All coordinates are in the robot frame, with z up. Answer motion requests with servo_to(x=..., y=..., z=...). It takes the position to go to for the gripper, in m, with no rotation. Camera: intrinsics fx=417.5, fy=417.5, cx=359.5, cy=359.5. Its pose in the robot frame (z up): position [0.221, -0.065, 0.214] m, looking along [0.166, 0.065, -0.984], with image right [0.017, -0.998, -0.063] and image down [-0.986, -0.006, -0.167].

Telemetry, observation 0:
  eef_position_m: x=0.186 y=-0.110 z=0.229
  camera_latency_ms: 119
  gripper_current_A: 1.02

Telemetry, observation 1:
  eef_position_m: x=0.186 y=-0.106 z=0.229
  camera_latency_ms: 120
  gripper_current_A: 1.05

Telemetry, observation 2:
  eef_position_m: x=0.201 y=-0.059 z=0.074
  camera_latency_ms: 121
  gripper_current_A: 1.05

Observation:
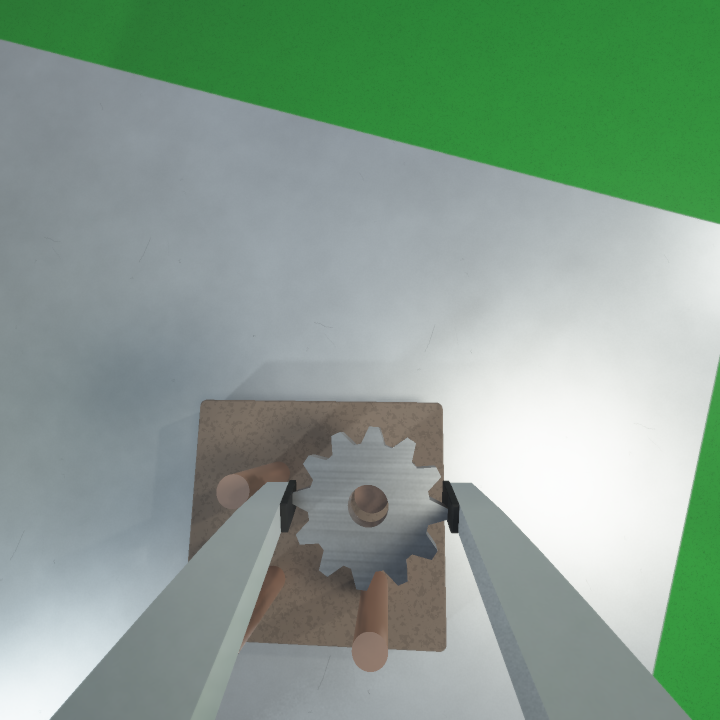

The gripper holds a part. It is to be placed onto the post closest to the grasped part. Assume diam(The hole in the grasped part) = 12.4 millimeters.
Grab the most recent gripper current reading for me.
1.05 A
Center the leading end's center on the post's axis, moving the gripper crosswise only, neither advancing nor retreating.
servo_to(x=0.201, y=-0.059, z=0.074)
